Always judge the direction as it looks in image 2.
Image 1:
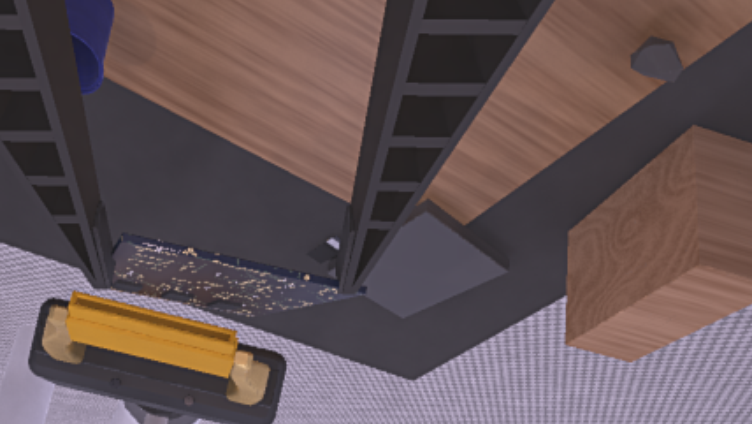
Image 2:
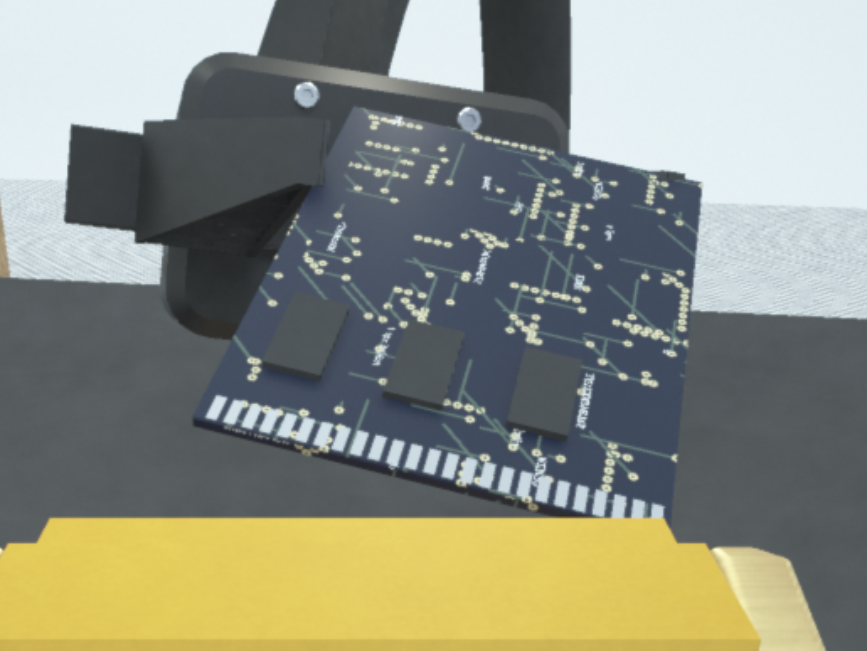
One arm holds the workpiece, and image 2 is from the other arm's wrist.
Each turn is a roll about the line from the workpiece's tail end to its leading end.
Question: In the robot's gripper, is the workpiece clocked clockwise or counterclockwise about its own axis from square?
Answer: counterclockwise
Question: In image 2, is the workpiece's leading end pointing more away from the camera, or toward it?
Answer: toward
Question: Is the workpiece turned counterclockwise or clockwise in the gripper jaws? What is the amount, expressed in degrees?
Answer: counterclockwise, 7 deg
